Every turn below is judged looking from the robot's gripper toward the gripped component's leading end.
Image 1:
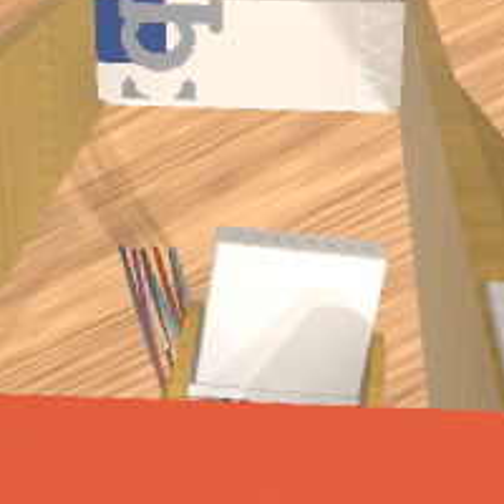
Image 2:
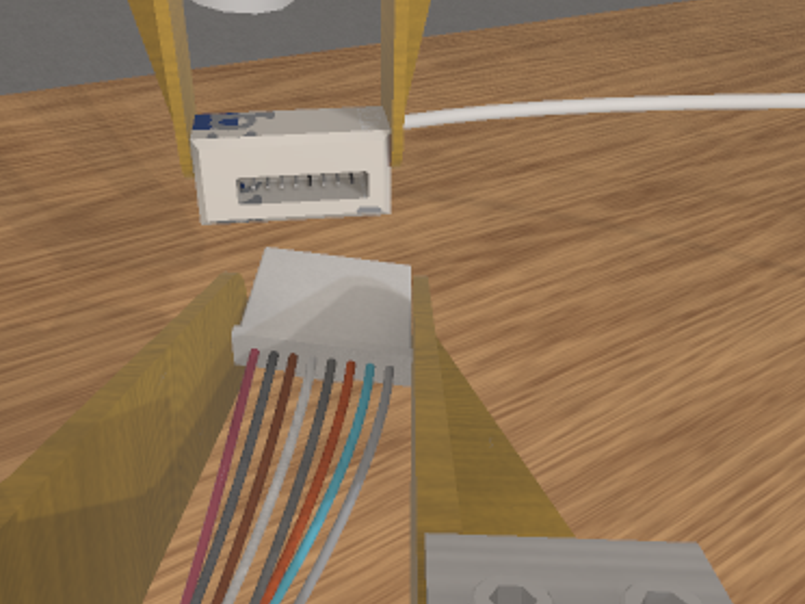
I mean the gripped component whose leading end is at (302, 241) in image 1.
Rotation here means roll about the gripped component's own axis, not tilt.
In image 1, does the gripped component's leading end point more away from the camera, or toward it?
toward
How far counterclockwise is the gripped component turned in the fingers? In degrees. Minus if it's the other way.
-7
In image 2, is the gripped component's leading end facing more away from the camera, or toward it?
away
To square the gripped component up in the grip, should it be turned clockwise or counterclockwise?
counterclockwise
